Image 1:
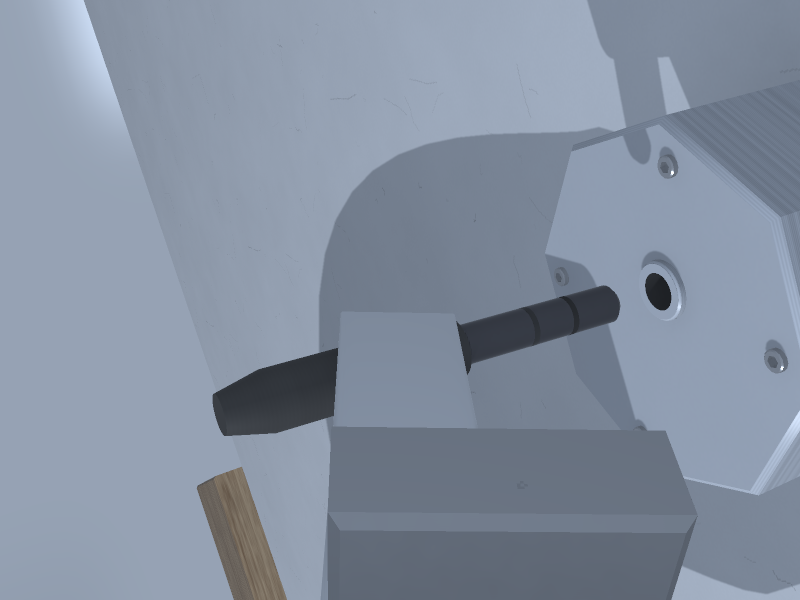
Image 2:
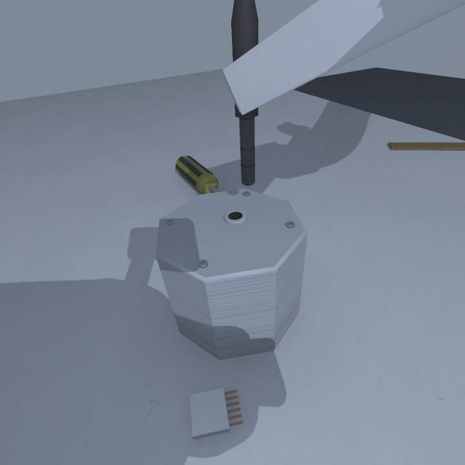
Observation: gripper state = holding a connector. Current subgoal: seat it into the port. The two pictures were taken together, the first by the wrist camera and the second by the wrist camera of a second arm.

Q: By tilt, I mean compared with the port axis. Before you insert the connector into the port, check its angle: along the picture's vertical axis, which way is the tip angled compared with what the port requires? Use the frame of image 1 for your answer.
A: Down
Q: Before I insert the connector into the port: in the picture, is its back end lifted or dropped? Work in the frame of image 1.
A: Lifted
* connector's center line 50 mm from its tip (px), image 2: (245, 57)
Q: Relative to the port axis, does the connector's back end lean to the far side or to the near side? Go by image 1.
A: near side
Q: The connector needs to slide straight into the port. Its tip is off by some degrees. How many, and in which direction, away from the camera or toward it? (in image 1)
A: 2 degrees, away from the camera.
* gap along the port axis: 15.1 mm
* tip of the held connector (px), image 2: (248, 183)
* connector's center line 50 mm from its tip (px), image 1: (337, 381)
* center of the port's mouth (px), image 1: (658, 291)
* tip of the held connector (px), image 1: (611, 302)
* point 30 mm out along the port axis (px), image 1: (517, 340)
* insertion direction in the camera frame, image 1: [0.89, -0.28, 0.36]
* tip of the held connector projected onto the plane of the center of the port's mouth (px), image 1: (682, 278)
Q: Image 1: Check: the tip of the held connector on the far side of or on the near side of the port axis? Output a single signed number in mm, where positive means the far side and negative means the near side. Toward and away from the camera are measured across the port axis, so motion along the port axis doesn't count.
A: -7.7
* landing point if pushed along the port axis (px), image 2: (249, 211)
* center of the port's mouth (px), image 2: (235, 215)
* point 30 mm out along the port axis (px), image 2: (230, 156)
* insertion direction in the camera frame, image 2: [0.08, 0.80, 0.60]
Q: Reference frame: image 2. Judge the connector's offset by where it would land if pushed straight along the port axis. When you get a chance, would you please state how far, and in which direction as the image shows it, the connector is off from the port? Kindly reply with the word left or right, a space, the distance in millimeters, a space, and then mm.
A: right 7.1 mm
